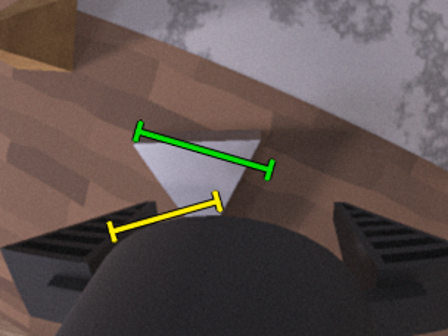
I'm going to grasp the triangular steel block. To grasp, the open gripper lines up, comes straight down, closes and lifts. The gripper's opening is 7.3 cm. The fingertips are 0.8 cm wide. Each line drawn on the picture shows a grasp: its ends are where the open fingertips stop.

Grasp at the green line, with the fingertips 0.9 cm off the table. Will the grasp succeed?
Yes.
